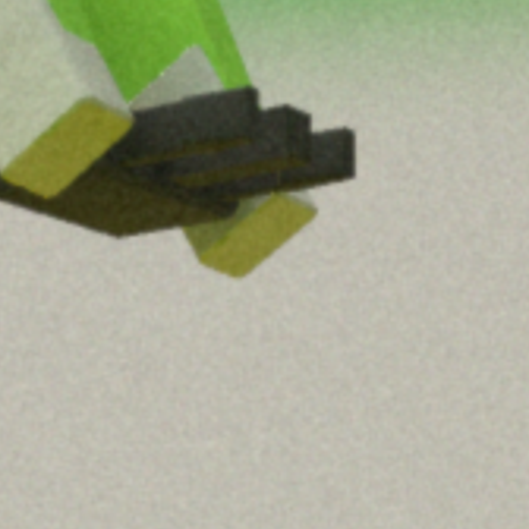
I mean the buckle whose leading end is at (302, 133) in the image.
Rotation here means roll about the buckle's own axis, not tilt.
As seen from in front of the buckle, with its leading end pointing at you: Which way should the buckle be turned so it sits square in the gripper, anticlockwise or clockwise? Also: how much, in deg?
Clockwise, 3.5°
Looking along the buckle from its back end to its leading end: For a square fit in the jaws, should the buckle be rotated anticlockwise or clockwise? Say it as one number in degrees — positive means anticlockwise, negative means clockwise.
3.5
